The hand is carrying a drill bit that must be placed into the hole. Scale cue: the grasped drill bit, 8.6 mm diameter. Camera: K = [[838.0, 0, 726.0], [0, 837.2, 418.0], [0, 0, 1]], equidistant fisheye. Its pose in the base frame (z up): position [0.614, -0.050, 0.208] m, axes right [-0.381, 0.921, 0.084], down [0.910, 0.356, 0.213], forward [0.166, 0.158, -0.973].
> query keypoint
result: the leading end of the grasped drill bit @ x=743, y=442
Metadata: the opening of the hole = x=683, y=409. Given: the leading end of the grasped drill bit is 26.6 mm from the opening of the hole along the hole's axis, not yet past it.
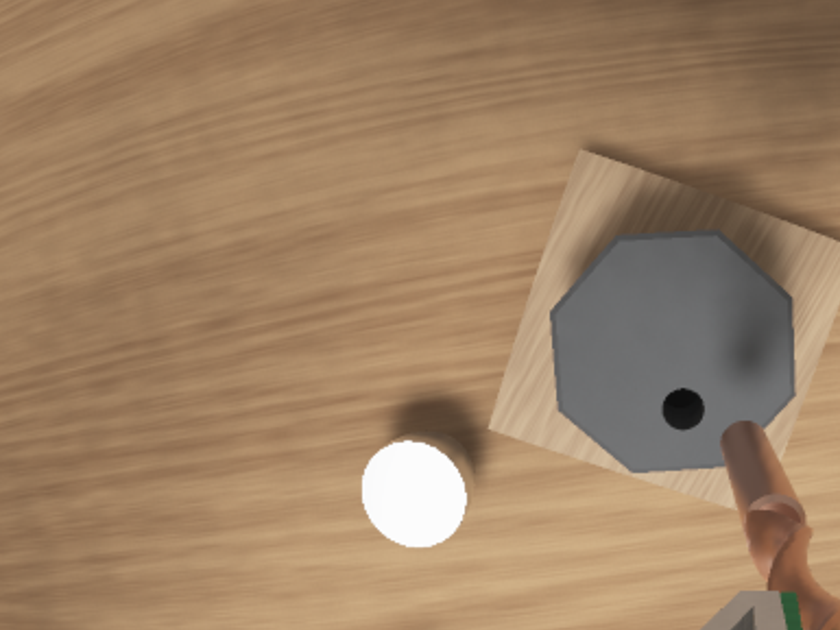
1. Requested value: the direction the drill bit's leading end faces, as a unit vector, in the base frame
[-0.02, -0.01, -1.00]

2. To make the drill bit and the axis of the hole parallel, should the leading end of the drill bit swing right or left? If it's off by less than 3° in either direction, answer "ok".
ok

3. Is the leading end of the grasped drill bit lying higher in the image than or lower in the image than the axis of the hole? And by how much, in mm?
0.8 mm lower

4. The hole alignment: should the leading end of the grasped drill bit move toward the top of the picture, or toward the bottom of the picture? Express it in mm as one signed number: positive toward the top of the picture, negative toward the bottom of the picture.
0.8

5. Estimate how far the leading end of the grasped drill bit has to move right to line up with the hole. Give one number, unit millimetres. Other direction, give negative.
-10.0

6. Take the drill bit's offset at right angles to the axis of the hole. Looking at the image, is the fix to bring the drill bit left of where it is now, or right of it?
The fix is to bring it left.

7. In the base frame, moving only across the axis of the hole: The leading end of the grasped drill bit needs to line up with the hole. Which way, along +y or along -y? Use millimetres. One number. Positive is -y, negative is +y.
9.5

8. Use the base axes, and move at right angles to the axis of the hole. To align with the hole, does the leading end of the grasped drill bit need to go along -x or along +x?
+x

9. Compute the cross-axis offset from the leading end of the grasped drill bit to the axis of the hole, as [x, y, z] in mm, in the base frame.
[3.1, -9.5, 0.0]

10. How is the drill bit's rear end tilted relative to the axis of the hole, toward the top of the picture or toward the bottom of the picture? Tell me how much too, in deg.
1° down

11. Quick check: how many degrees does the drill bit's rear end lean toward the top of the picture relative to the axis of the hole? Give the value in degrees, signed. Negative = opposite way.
-1
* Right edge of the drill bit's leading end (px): x=762, y=442
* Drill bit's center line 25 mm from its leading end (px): x=760, y=485
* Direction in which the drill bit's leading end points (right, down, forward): [-0.08, -0.24, 0.97]
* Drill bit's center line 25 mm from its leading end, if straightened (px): x=760, y=482
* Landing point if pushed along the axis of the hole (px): x=730, y=412
